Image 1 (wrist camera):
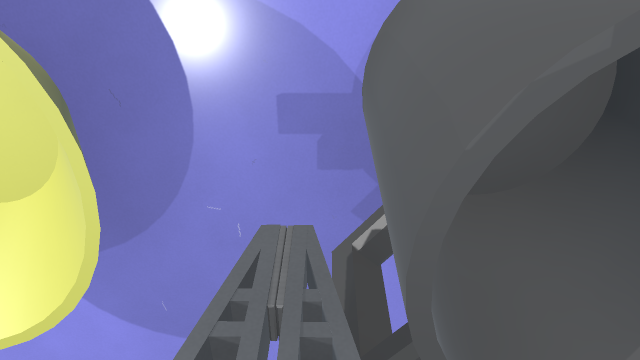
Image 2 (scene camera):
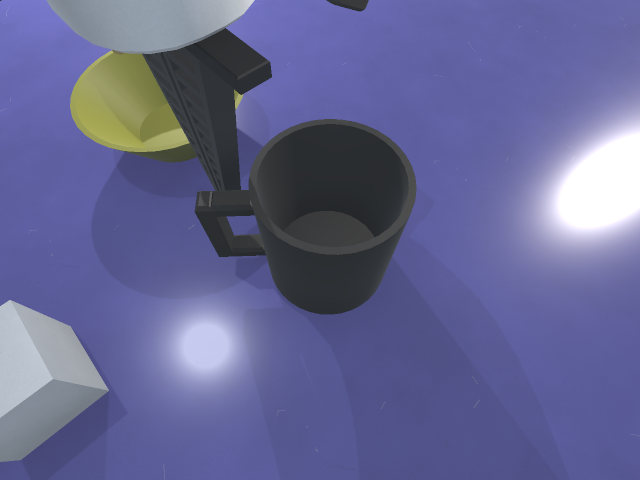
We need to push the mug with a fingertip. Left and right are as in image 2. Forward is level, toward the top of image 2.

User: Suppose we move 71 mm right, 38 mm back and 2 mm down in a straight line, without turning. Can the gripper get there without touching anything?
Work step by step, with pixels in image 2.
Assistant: Path of the gripper's tip: (228, 192) to (349, 251)
Height above the table: 40 mm to 38 mm
After 10 mm, a finger hits the mug at (255, 160).
Answer: No
